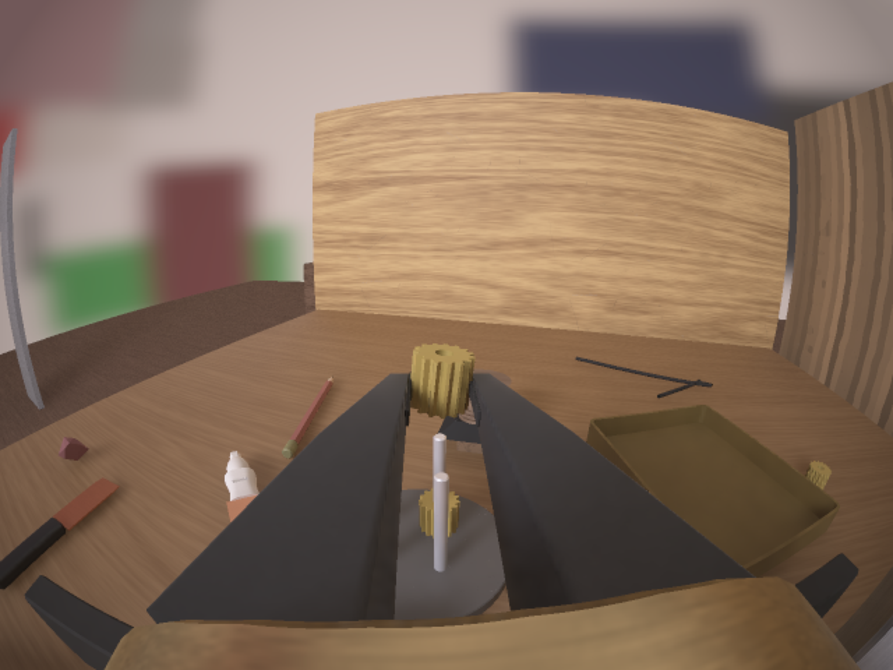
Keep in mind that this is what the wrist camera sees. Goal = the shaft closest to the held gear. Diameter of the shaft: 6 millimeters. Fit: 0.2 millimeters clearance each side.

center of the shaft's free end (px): (441, 475)
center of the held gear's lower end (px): (438, 404)
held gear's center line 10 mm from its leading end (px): (441, 378)
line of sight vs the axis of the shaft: 52 degrees
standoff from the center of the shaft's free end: 32 mm
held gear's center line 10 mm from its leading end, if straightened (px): (438, 378)
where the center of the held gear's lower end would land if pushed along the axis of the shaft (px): (438, 476)
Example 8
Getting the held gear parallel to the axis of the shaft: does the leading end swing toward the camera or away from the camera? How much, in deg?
0 degrees
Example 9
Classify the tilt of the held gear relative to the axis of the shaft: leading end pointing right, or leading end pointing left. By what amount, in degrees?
5 degrees left
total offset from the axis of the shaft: 1 mm
